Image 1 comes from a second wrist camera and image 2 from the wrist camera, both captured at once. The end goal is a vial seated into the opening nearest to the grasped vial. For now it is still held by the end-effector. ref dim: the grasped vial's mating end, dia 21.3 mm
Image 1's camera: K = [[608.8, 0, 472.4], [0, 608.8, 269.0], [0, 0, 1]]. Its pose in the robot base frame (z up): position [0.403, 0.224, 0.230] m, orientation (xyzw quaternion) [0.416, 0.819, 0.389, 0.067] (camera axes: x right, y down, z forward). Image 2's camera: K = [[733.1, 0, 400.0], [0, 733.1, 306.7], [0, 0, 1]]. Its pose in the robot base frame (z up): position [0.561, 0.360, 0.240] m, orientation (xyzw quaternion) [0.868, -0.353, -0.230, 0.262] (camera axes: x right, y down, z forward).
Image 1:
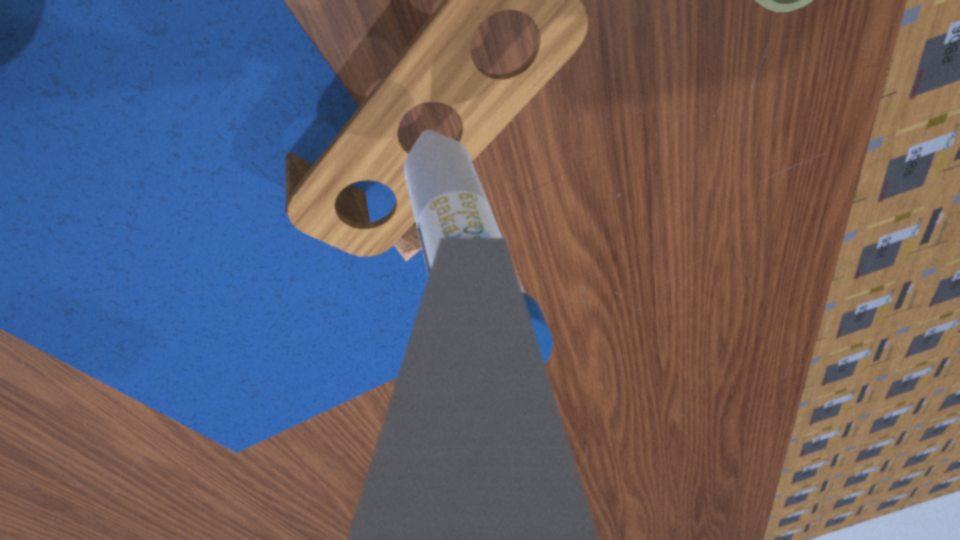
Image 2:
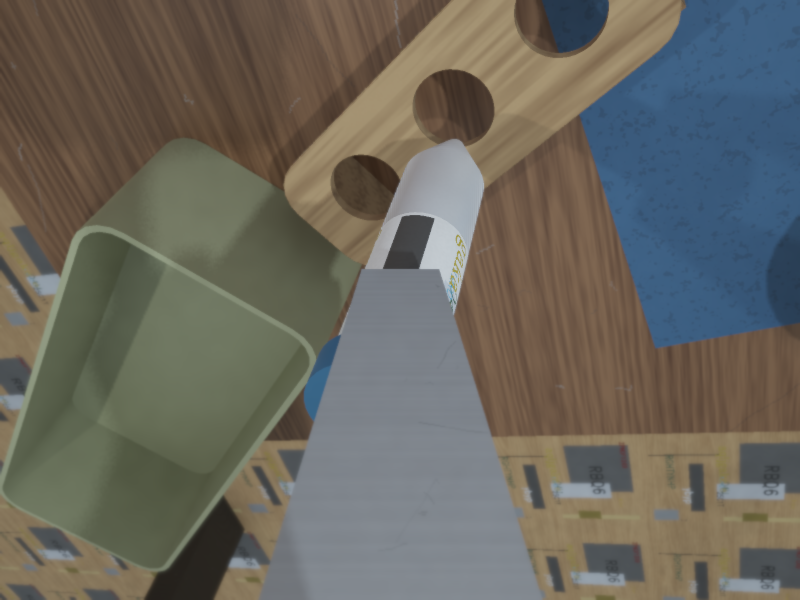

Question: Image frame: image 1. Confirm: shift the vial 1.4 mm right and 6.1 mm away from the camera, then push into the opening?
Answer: Not yet. Tilt the vial's rear end 3° away from the camera, pivoting on its tip. Then make that move, and slide it straight in.
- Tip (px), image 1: (427, 136)
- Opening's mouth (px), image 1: (430, 131)
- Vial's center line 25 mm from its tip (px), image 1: (440, 177)
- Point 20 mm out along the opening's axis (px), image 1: (440, 164)
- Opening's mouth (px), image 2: (453, 109)
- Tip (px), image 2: (454, 147)
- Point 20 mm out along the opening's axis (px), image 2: (441, 141)
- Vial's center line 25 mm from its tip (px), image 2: (439, 196)
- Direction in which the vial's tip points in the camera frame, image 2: [0.21, -0.66, 0.72]
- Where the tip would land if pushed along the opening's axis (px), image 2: (461, 129)
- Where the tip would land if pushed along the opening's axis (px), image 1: (422, 118)
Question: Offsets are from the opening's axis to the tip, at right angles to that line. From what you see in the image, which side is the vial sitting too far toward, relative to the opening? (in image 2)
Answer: The right
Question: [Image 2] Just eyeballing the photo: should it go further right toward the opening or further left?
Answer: It should go further left.
